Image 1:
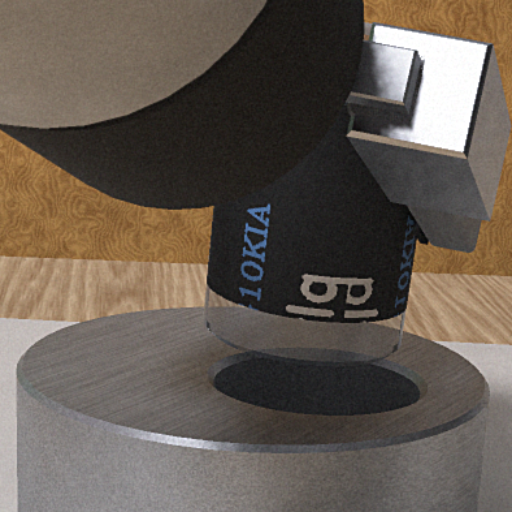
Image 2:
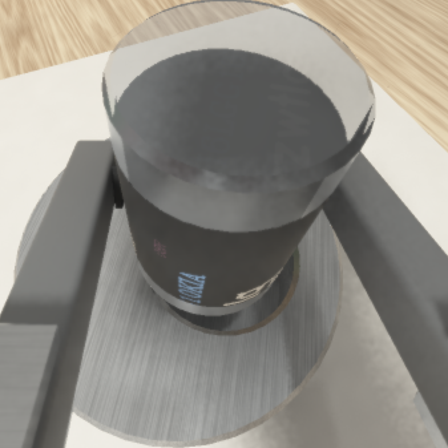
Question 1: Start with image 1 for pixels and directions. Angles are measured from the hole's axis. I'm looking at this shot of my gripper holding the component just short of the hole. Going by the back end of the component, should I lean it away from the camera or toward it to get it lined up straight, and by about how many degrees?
Away from the camera, 2°
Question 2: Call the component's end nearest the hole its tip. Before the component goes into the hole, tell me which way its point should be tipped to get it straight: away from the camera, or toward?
Toward
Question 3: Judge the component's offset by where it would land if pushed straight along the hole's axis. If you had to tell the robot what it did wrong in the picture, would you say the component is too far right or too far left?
I'd say it's too far left.
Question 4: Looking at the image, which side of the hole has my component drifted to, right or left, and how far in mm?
Left, 5.3 mm
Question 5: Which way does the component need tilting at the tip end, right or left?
Right
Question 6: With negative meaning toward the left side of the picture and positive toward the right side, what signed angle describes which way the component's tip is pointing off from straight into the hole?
-3°
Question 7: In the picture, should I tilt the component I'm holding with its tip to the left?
No
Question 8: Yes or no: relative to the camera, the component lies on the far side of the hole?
Yes
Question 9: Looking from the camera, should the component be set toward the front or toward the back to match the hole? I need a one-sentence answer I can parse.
It should be set toward the front.
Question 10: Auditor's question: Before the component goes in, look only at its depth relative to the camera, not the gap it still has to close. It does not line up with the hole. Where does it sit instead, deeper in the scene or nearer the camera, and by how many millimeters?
Deeper in the scene, 1.5 mm
